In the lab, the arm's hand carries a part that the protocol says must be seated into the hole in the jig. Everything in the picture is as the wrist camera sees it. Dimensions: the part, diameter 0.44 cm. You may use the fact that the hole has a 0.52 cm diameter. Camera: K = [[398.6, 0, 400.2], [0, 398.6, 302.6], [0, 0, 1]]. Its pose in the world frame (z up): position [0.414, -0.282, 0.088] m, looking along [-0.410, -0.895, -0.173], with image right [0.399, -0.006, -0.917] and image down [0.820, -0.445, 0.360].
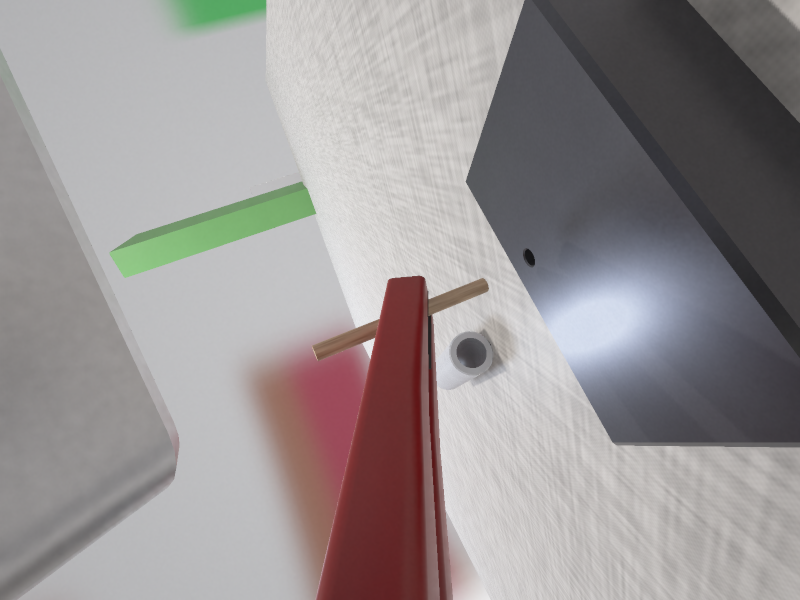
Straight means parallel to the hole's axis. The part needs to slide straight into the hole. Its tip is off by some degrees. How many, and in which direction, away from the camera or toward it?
6 degrees, away from the camera.
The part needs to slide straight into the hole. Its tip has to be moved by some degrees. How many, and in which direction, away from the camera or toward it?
6 degrees, toward the camera.
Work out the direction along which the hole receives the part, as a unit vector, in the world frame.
[0.00, 0.00, -1.00]
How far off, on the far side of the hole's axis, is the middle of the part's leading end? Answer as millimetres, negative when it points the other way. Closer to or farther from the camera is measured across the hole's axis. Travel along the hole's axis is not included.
2
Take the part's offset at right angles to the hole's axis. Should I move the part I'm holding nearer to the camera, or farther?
I should move it nearer.
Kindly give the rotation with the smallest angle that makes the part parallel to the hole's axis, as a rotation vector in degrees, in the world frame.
[6, -3, 0]
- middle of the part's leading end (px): (484, 285)
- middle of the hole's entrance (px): (528, 257)
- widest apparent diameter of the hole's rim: 17 px
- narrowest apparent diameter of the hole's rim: 9 px
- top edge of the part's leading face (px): (481, 278)
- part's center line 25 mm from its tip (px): (408, 315)
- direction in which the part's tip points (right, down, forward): [0.89, -0.35, 0.28]
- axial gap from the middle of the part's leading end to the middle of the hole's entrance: 15 mm
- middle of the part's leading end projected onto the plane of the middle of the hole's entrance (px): (529, 267)
